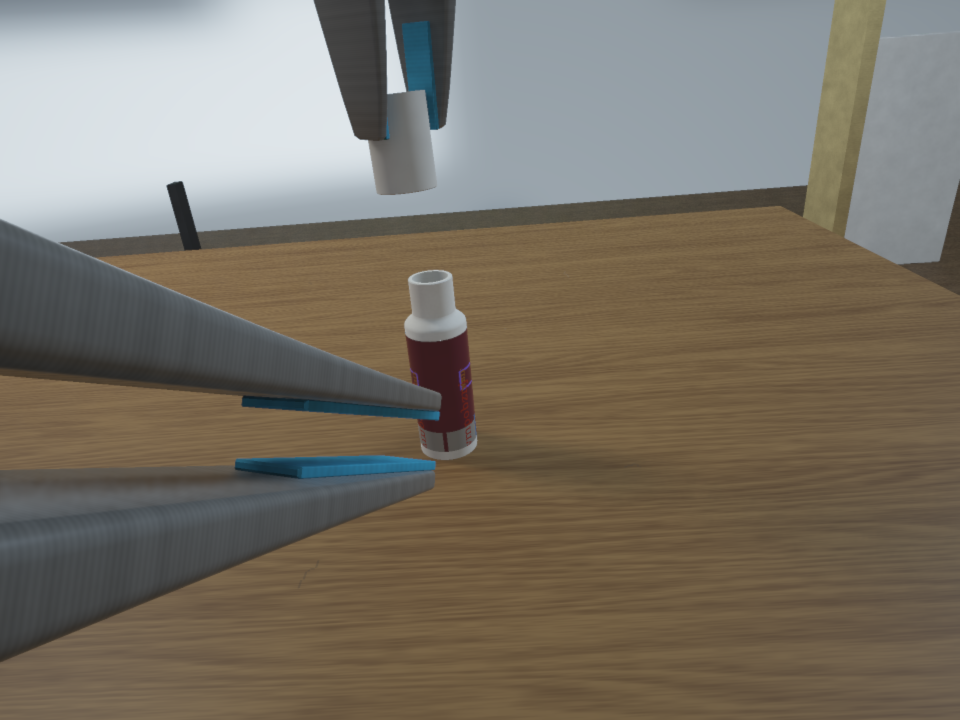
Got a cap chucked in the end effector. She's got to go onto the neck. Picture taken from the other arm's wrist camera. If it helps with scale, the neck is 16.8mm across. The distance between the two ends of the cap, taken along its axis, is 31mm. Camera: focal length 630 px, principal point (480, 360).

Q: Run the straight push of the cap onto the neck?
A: No. Tilt the cap's tail end 2.8° toward the camera, pivoting on its leading end. Move the cap 4.4 mm right and 3.5 mm away from the camera. Then slide it straight on.
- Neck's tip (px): (429, 276)
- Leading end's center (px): (407, 189)
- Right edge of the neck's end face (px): (451, 274)
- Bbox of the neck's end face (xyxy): [407, 269, 451, 284]
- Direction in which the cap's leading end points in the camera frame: [0.11, 0.91, 0.39]
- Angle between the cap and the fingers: 4.4°
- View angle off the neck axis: 72.2°
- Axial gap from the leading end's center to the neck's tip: 33.7 mm
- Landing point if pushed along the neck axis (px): (418, 281)
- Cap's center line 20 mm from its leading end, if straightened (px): (399, 129)
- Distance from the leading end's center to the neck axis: 5.6 mm
